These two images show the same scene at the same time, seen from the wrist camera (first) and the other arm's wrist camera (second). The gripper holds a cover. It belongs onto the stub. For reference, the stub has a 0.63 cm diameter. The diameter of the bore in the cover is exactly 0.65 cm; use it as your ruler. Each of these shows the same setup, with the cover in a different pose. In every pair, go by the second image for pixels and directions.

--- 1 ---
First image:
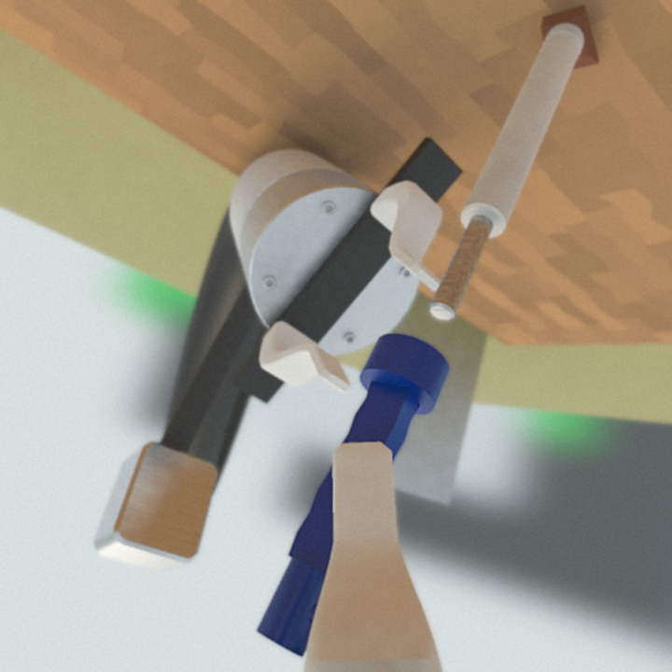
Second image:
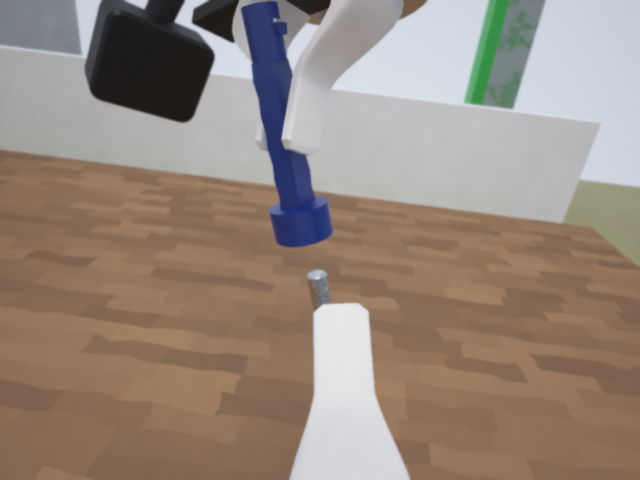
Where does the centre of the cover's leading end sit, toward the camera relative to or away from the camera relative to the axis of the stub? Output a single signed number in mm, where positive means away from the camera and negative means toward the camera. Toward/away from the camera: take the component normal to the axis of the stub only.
-1
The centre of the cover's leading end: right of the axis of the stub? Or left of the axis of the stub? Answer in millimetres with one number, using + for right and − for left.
-1
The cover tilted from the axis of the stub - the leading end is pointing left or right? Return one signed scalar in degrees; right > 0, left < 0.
0

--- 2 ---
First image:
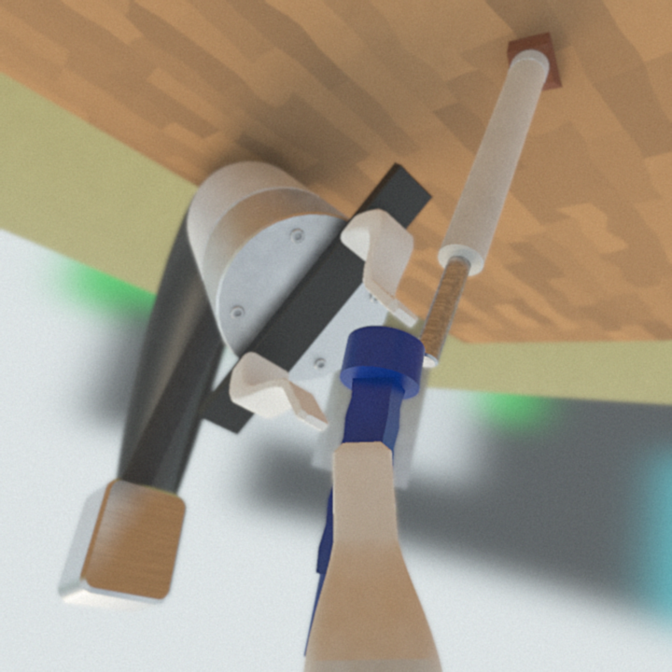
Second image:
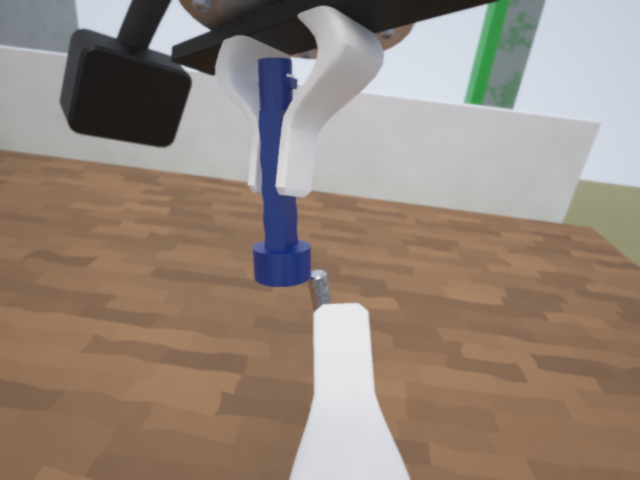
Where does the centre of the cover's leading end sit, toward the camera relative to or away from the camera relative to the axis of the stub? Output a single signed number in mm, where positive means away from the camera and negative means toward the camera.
-1
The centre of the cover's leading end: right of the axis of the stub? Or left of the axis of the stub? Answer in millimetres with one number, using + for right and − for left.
-10
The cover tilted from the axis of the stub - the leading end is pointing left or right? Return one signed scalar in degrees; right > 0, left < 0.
-10

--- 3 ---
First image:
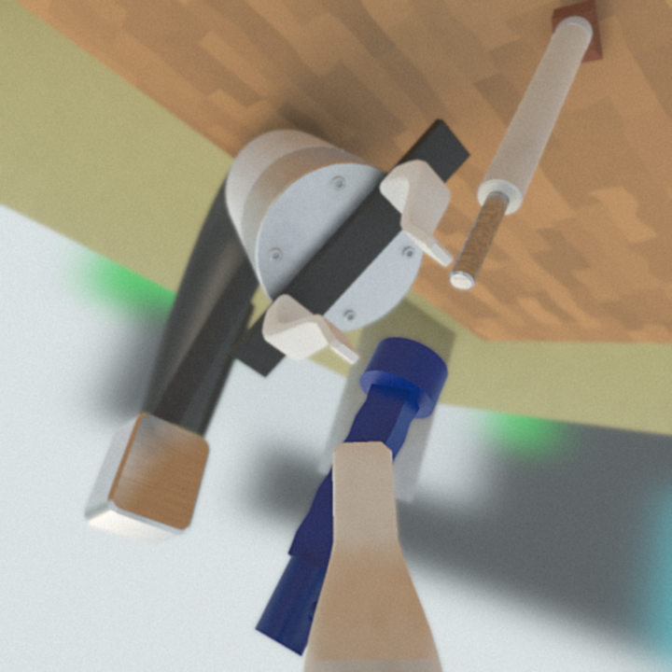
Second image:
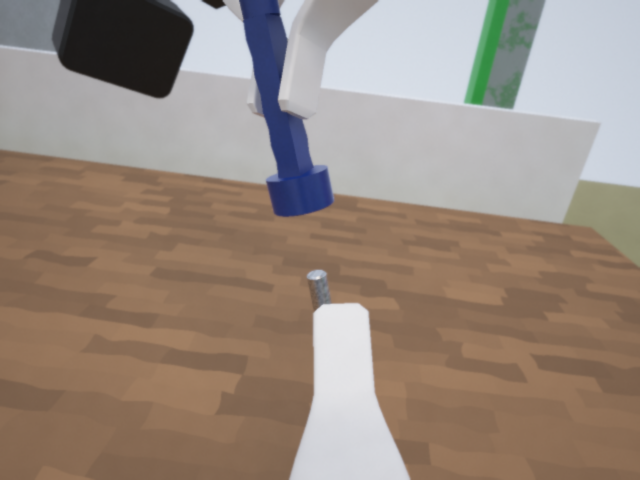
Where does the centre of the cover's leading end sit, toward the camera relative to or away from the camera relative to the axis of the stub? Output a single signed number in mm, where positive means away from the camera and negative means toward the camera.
-5
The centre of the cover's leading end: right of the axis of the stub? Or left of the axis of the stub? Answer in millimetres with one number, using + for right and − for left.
0
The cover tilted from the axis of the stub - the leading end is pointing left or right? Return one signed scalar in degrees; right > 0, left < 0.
1
